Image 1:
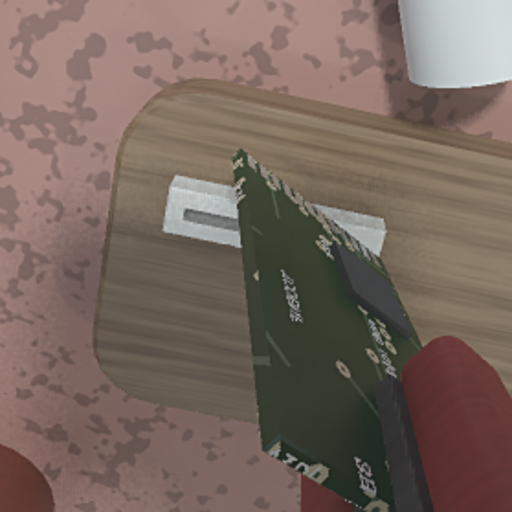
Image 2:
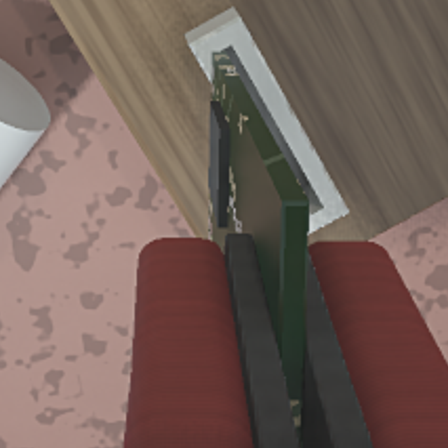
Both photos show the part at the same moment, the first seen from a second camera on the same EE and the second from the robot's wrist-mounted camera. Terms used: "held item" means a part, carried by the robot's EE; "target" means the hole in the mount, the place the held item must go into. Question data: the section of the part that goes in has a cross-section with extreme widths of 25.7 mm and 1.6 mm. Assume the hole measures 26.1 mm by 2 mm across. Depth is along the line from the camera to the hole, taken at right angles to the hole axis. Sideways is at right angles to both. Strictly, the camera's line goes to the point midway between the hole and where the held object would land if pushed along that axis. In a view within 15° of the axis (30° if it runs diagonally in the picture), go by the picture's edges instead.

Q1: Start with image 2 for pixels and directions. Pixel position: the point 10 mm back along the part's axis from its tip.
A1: [225, 189]

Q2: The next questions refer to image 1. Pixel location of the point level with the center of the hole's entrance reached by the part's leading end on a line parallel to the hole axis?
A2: [310, 192]

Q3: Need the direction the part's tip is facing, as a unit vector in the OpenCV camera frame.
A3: [-0.13, -0.35, 0.93]

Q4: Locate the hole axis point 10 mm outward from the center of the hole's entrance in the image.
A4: [269, 269]

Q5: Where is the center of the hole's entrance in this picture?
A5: [273, 232]

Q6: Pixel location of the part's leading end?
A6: [309, 209]

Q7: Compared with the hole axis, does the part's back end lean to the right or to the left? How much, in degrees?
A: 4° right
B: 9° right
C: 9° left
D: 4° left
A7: B

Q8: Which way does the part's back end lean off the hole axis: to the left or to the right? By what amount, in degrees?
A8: 9° right

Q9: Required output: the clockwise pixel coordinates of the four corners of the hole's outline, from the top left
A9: [184, 207], [364, 245], [360, 257], [182, 220]

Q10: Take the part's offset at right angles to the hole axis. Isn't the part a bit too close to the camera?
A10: Yes

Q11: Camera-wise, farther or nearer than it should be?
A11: Nearer

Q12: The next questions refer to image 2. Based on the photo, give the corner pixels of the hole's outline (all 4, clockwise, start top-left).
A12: [217, 52], [231, 44], [324, 207], [310, 215]

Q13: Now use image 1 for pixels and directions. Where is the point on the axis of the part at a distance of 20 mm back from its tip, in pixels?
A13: [340, 302]

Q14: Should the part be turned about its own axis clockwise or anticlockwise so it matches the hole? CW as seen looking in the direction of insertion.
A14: Anticlockwise

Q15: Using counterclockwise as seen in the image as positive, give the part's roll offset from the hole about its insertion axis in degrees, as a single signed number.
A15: -31

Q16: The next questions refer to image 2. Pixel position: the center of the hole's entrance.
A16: [272, 132]

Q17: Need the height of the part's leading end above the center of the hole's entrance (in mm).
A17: 5.4

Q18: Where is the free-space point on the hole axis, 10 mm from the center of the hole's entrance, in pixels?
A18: [293, 171]

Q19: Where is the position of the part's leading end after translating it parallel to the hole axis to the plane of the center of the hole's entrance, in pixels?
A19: [209, 137]

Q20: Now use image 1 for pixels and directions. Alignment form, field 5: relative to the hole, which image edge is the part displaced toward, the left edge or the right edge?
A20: Right edge

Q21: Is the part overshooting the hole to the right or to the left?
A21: right

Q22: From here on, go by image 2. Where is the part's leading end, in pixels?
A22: [216, 157]

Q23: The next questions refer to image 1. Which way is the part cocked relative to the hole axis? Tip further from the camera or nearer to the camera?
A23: Nearer

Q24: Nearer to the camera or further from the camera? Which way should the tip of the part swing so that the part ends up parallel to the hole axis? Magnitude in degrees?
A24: 2° further

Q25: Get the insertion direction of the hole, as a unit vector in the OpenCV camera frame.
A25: [0.03, -0.32, 0.95]
